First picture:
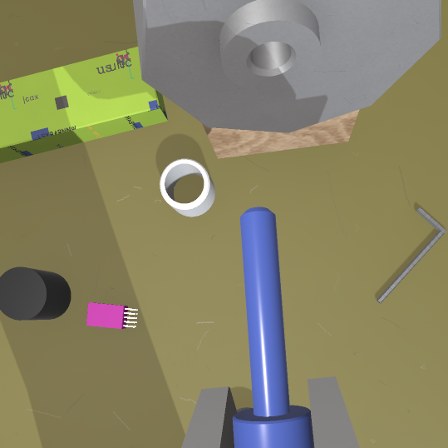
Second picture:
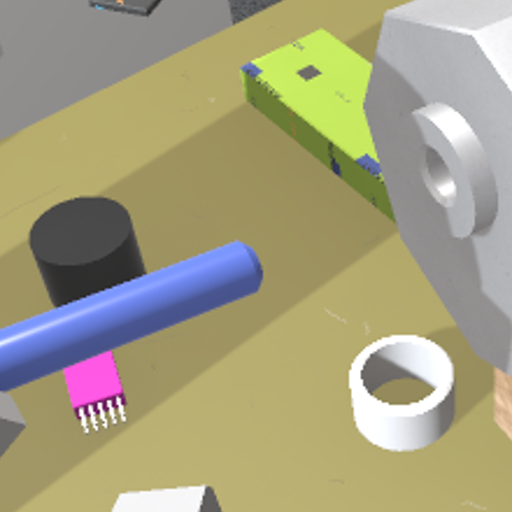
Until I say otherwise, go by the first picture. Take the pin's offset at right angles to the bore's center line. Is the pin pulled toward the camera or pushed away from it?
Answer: pushed
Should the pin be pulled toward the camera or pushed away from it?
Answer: pulled
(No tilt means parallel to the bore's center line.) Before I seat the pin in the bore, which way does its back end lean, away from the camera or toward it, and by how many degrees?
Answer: Toward the camera, by 3.3 degrees.
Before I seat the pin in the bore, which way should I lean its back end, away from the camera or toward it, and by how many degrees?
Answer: Away from the camera, by 3.3 degrees.
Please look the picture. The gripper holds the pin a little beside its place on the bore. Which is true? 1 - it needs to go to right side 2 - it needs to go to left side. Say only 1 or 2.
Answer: 1
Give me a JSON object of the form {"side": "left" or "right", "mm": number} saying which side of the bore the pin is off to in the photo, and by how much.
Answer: {"side": "left", "mm": 7.4}
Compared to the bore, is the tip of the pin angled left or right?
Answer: Right.
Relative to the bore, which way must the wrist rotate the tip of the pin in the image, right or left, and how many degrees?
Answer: Left, 1.9 degrees
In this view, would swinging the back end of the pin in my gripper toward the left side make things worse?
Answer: Yes
